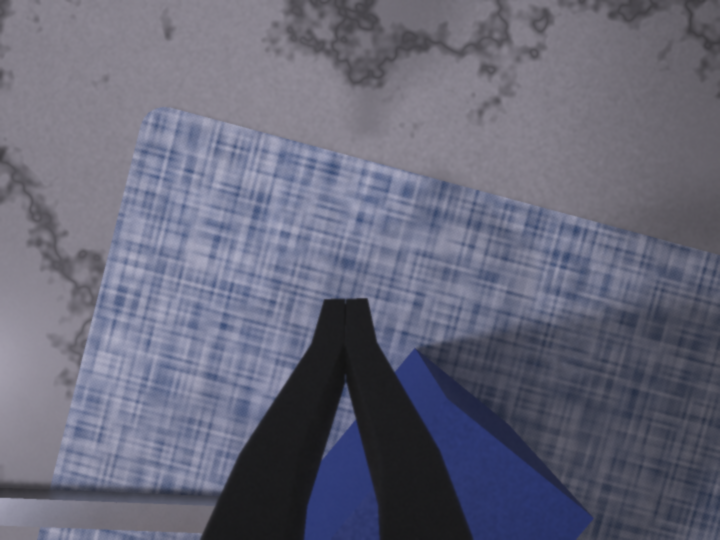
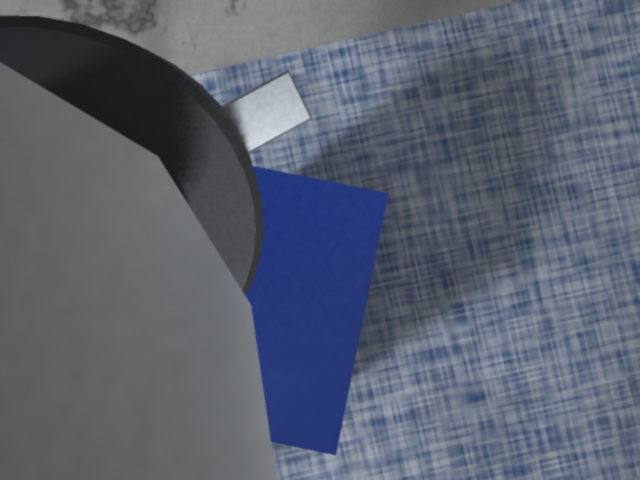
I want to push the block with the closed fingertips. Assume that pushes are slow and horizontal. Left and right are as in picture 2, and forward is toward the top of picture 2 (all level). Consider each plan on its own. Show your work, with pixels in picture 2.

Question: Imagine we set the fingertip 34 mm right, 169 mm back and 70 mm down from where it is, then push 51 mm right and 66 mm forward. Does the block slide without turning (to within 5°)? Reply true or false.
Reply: Center of mass: (298, 298)
Path: (258, 440) to (337, 337)
Looking along the push, its line passes 36 mm right of the center of mass.
Pushing on the right turns it counterclockwise.
Answer: false

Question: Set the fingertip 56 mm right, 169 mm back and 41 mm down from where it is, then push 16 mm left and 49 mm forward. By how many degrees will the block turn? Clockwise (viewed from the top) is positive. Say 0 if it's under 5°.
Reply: Center of mass: (298, 298)
Path: (288, 464) to (259, 376)
Looking along the push, its line passes 35 mm left of the center of mass.
Pushing on the left turns it clockwise.
Answer: 10
